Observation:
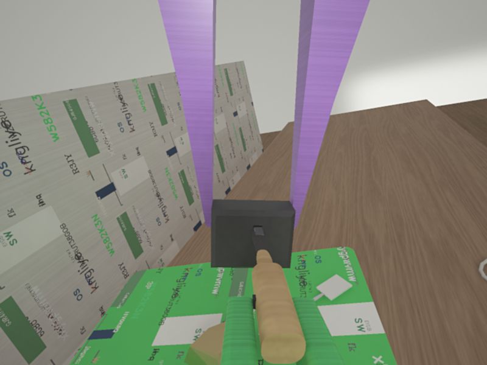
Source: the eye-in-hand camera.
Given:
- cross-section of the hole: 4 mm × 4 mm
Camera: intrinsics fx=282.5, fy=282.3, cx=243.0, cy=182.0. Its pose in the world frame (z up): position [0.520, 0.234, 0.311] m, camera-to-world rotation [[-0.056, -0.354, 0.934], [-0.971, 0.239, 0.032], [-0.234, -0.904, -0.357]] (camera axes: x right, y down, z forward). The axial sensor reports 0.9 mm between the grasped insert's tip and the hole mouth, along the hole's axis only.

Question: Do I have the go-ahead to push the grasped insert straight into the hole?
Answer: Yes. It's lined up and straight, so slide it straight in.

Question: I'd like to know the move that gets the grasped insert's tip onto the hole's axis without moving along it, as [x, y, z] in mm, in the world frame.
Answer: [0.0, 0.0, 0.0]

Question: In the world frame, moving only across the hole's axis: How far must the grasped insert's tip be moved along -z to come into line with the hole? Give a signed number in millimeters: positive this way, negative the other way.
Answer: 0

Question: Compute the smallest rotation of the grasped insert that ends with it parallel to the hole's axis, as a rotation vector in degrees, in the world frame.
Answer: [0, 0, 0]

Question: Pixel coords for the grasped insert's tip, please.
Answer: (257, 230)

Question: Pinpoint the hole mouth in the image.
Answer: (257, 229)

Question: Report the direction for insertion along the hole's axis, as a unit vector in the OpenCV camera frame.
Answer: [-0.04, -0.27, 0.96]

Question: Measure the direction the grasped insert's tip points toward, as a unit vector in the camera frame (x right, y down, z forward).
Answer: [-0.04, -0.27, 0.96]

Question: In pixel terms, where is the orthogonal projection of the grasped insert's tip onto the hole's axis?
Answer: (257, 230)

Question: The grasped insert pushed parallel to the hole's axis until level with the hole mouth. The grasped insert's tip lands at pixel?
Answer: (257, 229)
